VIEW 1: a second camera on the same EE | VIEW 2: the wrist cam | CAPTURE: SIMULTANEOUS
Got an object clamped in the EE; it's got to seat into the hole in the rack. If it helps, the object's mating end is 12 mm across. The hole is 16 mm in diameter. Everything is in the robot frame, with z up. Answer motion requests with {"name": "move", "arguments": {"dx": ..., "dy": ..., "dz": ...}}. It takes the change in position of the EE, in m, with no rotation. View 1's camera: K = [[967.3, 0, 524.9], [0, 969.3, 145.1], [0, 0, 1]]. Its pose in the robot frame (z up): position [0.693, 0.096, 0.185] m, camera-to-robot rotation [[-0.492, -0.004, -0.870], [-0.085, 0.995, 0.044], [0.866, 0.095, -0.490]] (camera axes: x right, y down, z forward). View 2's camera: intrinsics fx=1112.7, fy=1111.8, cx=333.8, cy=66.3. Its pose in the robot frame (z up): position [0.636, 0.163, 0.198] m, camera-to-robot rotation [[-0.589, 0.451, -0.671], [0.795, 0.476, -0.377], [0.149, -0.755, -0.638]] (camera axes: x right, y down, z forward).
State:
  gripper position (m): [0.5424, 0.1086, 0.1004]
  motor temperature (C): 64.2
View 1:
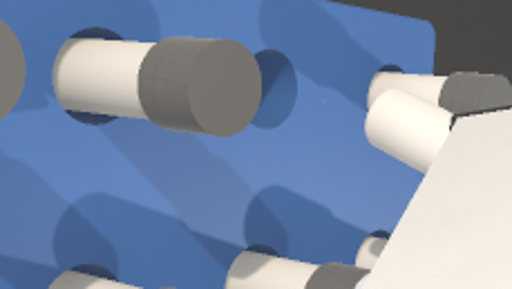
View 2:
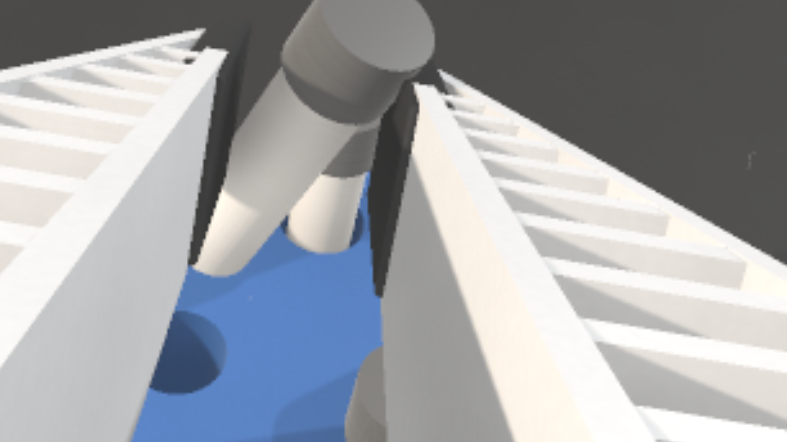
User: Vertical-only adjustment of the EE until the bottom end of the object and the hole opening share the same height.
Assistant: {"name": "move", "arguments": {"dx": 0.0000, "dy": 0.0000, "dz": -0.0277}}
